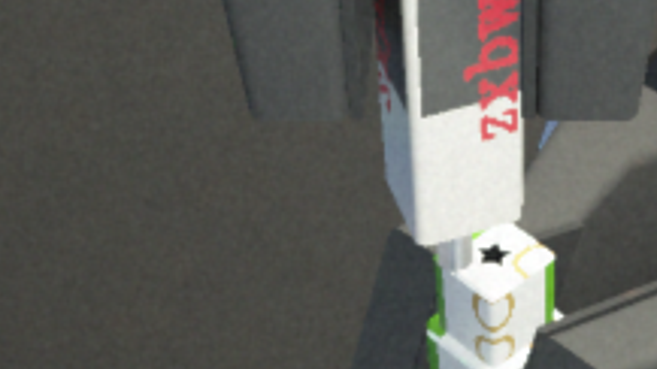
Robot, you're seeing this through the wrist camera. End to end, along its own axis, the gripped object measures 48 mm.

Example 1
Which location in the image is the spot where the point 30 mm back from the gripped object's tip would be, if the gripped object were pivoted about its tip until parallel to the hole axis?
[440, 37]

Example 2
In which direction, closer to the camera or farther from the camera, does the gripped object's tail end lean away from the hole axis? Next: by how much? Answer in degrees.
closer, 1.4°

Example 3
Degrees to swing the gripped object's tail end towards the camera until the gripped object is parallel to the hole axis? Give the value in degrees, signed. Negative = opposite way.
-1.4

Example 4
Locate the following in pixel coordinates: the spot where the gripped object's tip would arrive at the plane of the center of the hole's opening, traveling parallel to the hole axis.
[456, 283]

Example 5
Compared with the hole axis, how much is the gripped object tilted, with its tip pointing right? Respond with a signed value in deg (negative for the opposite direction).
-1.2

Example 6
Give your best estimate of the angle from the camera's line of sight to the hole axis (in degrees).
43.6°

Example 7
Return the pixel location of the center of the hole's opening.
[493, 254]

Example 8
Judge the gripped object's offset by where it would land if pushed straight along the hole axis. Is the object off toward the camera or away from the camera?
toward the camera

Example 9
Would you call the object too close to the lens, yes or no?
Yes

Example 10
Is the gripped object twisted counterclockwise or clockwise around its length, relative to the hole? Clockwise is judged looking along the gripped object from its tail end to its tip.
clockwise

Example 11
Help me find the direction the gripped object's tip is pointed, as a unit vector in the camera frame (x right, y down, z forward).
[0.00, 0.72, 0.70]

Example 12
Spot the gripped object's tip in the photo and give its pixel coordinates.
[455, 266]

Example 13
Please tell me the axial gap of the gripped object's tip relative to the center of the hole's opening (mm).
2.7 mm
